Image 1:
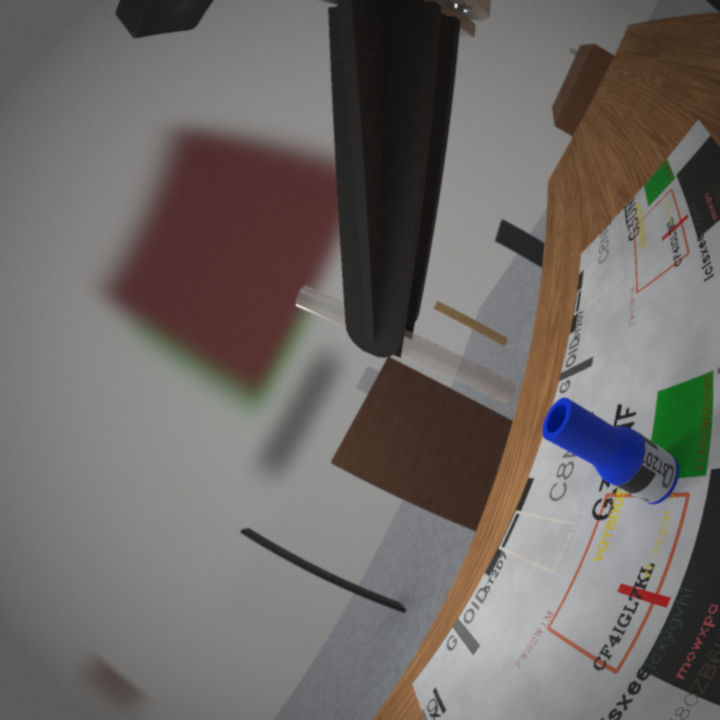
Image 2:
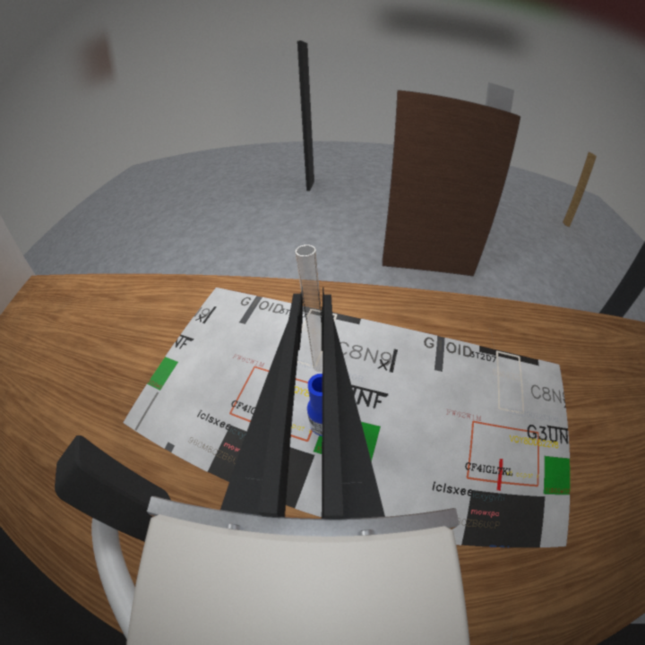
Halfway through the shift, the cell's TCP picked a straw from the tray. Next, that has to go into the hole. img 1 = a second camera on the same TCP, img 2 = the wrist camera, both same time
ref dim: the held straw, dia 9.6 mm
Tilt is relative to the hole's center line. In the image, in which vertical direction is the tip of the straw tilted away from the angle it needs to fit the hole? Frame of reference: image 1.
Up
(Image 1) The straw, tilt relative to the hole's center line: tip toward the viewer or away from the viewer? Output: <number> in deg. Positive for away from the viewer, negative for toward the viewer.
0
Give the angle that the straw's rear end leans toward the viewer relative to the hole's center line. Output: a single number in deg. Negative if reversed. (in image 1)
0
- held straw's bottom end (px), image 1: [510, 393]
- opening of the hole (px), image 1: [556, 418]
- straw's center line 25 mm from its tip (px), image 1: [458, 367]
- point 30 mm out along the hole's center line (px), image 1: [502, 388]
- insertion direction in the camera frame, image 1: [0.88, 0.45, -0.11]
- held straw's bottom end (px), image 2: [319, 366]
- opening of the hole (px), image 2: [320, 384]
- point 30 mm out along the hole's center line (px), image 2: [318, 363]
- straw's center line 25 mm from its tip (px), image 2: [317, 345]
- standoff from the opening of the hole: 25.7 mm
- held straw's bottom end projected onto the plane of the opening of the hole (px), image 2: [321, 383]
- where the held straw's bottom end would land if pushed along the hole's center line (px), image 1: [555, 418]
